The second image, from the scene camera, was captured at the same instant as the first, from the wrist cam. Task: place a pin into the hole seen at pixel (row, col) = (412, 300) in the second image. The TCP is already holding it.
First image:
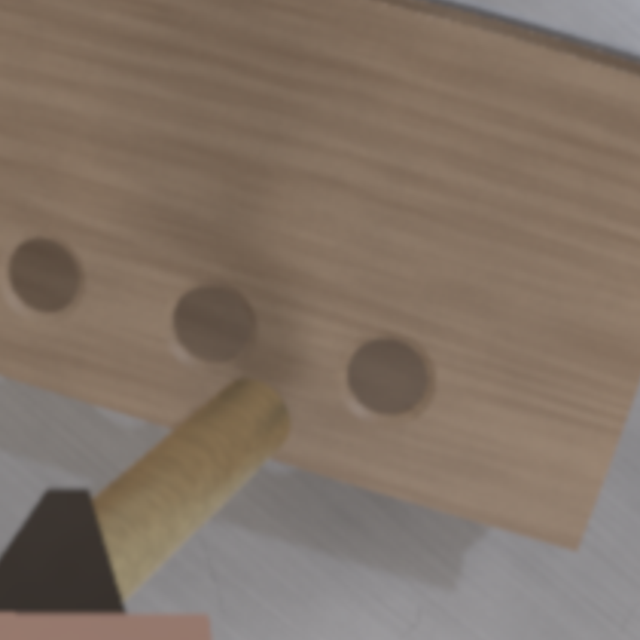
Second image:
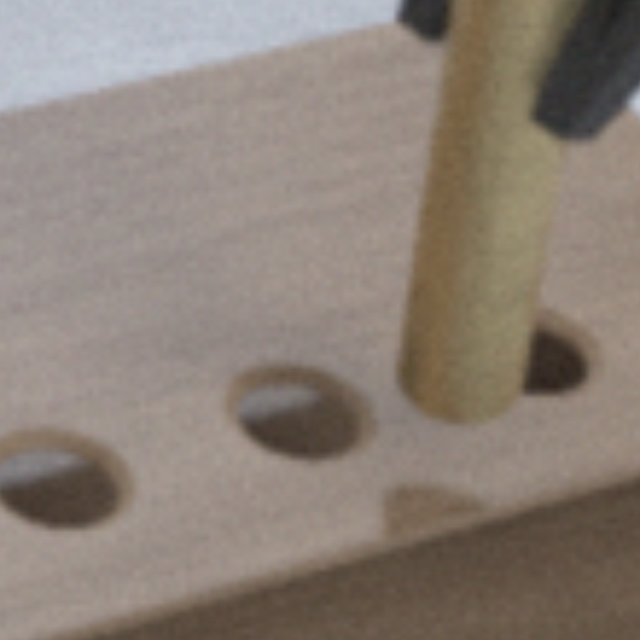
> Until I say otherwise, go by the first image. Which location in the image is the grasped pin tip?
(253, 416)

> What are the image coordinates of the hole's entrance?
(208, 326)

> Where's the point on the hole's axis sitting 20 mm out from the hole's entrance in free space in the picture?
(170, 370)

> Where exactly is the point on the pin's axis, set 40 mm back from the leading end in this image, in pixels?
(109, 548)

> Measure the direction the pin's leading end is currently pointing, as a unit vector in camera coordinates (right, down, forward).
[0.40, -0.40, 0.82]

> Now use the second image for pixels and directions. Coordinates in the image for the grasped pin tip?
(458, 376)

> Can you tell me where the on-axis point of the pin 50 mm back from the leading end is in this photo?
(518, 25)

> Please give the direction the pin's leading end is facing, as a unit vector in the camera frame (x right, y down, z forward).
[0.04, 0.66, 0.75]

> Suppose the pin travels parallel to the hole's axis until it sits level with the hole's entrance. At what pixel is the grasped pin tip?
(440, 439)

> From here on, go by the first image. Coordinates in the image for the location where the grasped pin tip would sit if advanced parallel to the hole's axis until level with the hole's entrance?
(265, 396)

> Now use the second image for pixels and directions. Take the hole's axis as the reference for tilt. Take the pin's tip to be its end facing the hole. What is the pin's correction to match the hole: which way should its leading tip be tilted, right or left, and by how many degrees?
Left, 4 degrees

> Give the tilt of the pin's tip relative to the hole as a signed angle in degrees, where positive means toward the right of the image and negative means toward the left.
+4°

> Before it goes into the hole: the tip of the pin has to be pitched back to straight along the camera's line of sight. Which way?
Toward the lens

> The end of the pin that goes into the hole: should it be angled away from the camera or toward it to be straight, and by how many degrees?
Toward the camera, 13°
